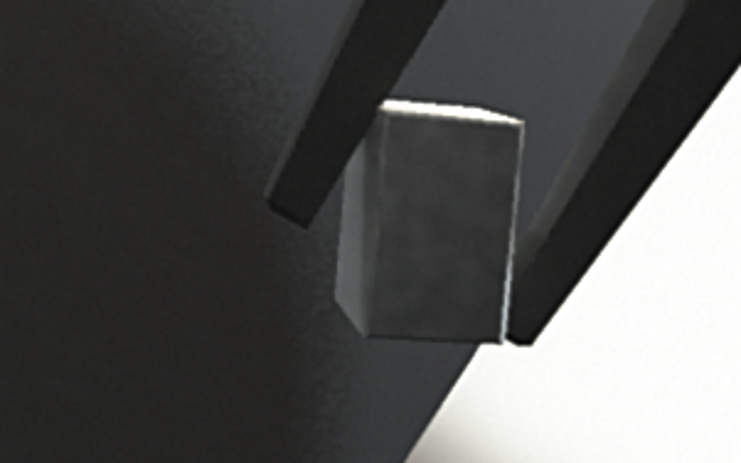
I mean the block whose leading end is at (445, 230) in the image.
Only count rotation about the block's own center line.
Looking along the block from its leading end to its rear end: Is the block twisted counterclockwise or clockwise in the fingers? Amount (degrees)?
25° counterclockwise
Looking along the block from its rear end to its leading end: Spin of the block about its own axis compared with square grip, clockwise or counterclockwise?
clockwise
